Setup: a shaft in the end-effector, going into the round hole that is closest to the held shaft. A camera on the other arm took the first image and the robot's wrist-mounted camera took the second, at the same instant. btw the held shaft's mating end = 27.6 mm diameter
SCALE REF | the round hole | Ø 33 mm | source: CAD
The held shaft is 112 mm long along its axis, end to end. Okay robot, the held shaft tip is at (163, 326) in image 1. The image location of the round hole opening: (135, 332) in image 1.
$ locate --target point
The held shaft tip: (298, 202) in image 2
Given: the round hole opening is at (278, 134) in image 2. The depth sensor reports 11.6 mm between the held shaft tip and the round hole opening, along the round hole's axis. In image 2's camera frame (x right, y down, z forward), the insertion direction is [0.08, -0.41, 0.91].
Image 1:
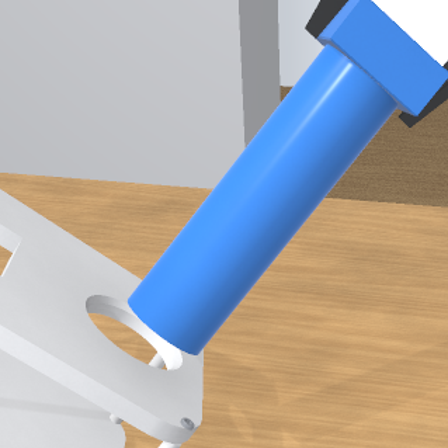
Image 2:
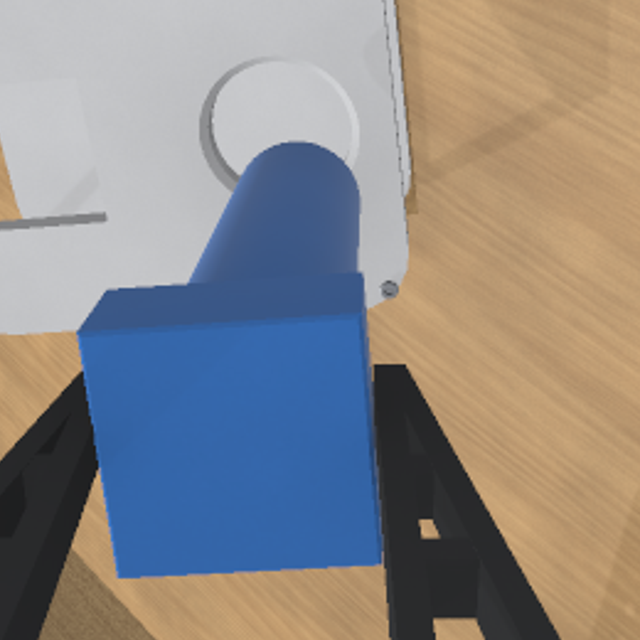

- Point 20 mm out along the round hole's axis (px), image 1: (169, 284)
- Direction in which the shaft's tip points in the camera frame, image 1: [-0.64, 0.75, 0.18]
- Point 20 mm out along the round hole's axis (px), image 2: (267, 166)
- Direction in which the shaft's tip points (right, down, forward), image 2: [0.04, -0.28, 0.96]
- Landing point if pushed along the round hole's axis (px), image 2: (303, 183)
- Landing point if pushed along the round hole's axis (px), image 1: (143, 354)
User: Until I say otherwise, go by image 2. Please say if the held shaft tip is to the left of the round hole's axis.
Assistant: No
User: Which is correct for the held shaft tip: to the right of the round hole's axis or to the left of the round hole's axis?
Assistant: Right
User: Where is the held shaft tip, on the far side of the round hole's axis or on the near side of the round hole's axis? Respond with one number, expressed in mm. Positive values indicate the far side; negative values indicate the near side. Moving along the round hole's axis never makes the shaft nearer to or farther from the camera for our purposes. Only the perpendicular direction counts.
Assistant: 9.4
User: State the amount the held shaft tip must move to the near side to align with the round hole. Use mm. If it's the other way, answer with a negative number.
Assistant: 9.4
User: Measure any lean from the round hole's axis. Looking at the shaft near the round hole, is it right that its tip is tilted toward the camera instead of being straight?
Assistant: No
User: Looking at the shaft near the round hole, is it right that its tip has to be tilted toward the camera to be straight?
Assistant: Yes
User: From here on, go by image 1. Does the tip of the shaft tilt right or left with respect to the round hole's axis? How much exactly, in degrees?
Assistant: 2° left
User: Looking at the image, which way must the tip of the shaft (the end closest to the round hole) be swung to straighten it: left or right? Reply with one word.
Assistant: right
